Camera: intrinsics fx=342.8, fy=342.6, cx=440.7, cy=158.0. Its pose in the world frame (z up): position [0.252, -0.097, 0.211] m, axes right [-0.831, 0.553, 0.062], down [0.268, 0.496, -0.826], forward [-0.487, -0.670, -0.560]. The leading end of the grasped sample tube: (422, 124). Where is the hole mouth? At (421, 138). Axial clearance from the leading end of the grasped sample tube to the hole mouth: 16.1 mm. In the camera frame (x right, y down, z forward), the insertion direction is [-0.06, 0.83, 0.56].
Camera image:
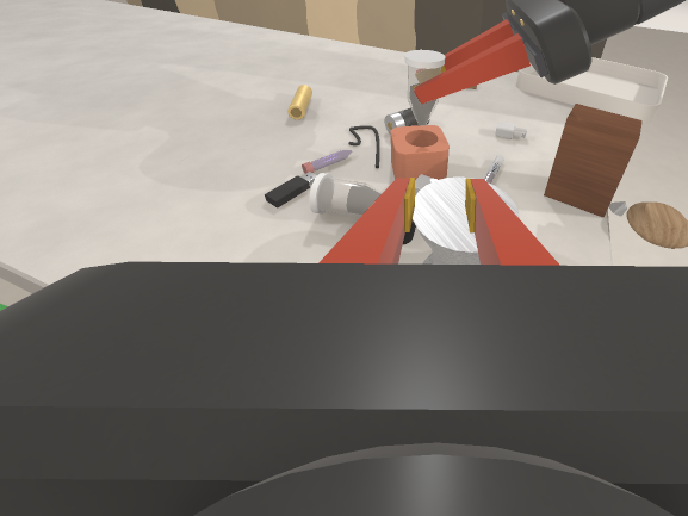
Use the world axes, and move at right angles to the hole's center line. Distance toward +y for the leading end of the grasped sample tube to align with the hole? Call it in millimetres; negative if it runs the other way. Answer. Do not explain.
-1.5

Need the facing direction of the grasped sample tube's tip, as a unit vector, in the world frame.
[0.01, 0.00, -1.00]

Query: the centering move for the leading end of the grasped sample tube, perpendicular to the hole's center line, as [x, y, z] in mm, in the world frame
[-1.0, -1.5, 0.0]

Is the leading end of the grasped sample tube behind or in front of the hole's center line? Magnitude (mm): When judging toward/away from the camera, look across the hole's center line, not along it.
Unclear from this view: somewhere between 7.0 mm in front and 3.0 mm behind. A closer look or another angle would help.
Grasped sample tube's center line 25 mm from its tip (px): (423, 100)
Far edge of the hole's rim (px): (421, 130)
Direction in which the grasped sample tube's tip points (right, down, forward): [-0.07, 0.83, 0.55]
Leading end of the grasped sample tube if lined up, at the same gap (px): (422, 123)
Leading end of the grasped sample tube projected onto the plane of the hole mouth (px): (421, 139)
